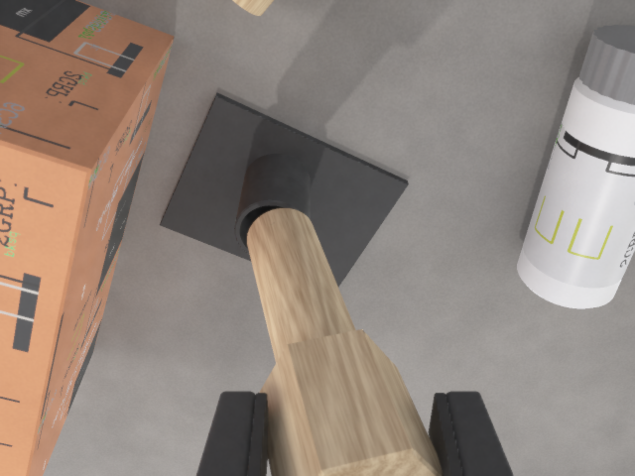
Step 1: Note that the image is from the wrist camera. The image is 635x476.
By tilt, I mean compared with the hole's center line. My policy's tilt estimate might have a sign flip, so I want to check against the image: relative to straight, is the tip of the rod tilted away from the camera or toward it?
The tip is tilted away from the camera.
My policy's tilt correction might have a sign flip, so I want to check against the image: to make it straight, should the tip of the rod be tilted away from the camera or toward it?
The tip should be tilted toward the camera.
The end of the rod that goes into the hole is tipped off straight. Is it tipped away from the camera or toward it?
away
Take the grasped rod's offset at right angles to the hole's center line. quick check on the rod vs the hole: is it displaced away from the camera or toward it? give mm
toward the camera, 6 mm
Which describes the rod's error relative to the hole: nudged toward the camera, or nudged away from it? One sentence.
It's nudged toward the camera.
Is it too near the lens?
Yes
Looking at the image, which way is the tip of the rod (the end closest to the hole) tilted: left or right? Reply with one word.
left
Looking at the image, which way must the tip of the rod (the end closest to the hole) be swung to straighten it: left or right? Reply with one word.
right
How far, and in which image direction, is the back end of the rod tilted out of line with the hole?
13° to the right
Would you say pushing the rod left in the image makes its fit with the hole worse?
No
